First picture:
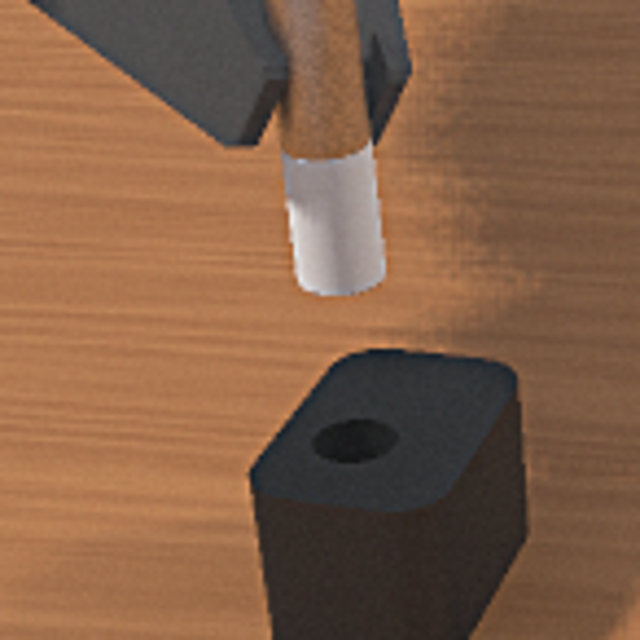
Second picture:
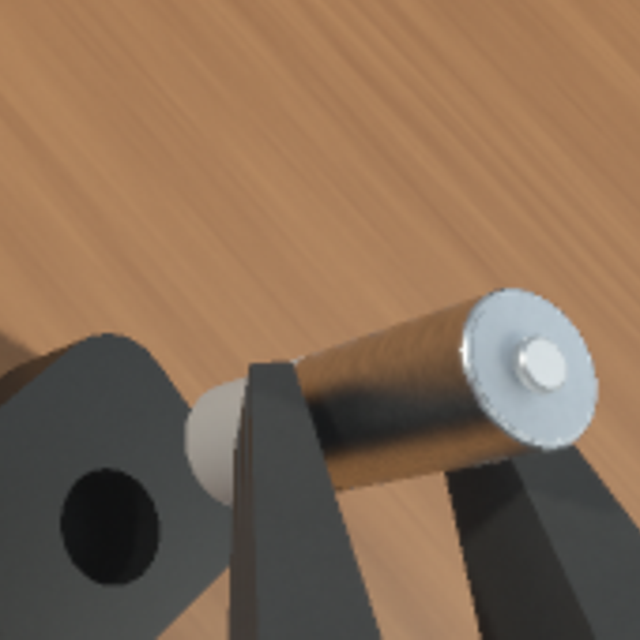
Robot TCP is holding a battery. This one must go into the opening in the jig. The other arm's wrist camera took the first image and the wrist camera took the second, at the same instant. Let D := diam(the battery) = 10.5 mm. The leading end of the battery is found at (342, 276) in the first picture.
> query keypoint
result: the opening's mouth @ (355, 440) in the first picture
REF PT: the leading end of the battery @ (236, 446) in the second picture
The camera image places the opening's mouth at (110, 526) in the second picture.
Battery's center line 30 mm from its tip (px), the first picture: (312, 40)
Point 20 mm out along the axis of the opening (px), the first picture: (339, 300)
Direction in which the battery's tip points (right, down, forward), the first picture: [0.01, 0.81, 0.58]
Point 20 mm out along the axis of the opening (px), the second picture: (190, 517)
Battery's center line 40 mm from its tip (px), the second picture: (498, 375)
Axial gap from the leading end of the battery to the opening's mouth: 26 mm
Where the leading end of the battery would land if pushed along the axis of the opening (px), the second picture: (127, 467)
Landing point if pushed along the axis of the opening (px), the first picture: (363, 464)
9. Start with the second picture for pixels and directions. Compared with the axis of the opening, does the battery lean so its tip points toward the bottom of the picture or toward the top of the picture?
Down
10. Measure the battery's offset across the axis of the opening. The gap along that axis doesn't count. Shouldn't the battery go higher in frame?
No
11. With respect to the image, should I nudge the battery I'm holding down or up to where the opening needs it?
down
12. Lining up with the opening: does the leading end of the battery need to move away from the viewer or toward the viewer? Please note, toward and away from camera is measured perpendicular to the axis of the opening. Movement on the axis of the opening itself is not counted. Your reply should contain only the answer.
Toward
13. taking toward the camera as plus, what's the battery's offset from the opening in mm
-3 mm
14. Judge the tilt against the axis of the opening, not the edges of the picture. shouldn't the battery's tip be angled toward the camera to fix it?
no
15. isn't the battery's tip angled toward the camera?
yes
